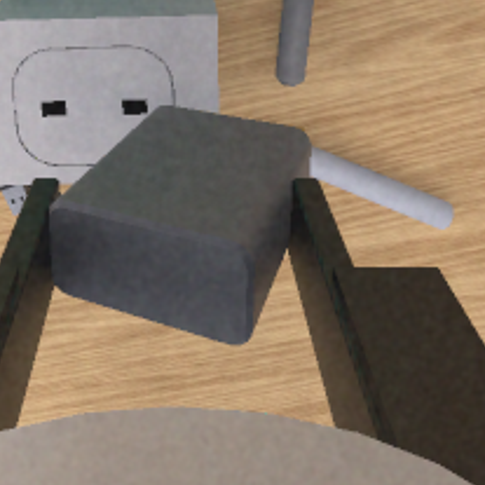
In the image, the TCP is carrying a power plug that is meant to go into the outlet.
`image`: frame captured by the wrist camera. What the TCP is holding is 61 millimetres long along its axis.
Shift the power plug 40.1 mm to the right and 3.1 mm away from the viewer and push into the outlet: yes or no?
No. That move goes the wrong way. Swing the power plug's rear end 23 degrees to the right, pivoting on its leading end. Shift the power plug 40.1 mm to the left and 3.1 mm away from the viewer. Then slide it straight in.

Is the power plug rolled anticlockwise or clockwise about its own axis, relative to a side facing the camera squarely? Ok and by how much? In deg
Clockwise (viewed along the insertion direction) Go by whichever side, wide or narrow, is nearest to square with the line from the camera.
30 degrees anticlockwise
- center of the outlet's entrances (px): (94, 107)
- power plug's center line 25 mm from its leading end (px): (215, 171)
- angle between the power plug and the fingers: 23 degrees
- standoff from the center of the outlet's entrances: 14.9 mm
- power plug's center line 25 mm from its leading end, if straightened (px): (261, 177)
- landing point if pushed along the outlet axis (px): (242, 100)
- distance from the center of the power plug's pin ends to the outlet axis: 40.3 mm
